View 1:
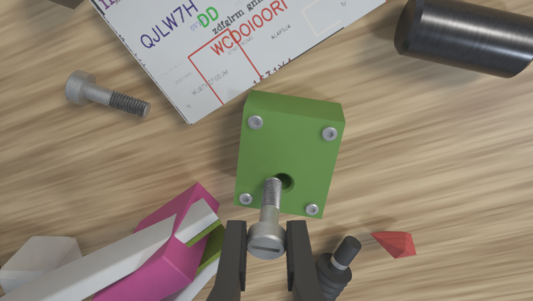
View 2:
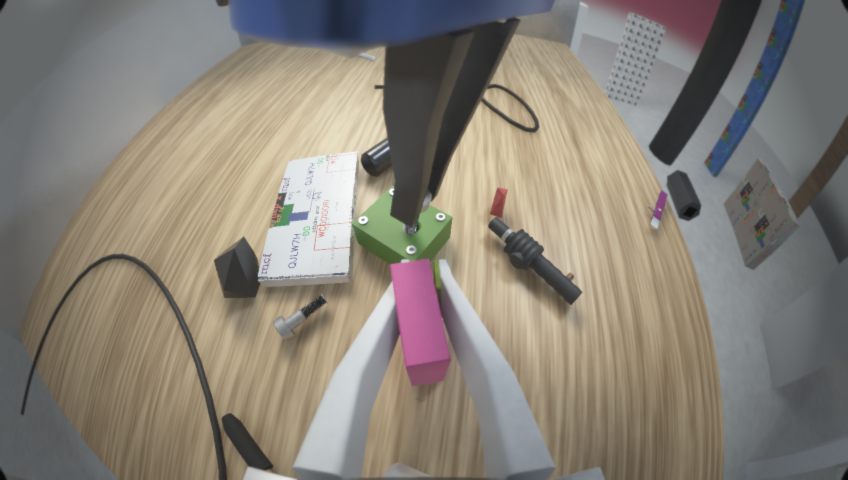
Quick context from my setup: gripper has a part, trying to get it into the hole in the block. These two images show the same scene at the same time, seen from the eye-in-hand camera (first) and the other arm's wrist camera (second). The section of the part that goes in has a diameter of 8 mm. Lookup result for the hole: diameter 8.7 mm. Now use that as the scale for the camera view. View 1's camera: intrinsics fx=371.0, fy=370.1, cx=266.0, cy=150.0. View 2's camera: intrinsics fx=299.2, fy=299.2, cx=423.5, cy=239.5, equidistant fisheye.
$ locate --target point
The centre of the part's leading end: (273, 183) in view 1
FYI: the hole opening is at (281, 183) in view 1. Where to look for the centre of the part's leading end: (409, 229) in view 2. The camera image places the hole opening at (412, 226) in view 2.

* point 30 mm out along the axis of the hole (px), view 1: (277, 226)
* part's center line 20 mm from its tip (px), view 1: (269, 217)
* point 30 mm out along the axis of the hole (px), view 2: (410, 192)
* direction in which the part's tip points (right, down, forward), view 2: [-0.16, 0.49, 0.86]
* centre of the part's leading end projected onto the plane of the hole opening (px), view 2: (409, 230)
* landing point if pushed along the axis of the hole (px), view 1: (273, 182)

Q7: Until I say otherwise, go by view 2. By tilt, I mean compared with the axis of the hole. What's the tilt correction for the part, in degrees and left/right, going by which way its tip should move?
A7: 9° right

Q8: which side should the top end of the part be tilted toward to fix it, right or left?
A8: left

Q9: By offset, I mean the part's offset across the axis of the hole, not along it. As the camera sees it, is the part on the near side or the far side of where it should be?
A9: the near side

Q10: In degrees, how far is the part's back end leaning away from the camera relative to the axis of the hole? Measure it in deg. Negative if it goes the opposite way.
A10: -6

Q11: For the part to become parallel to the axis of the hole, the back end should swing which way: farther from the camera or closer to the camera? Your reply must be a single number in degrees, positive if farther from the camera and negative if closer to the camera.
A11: 6
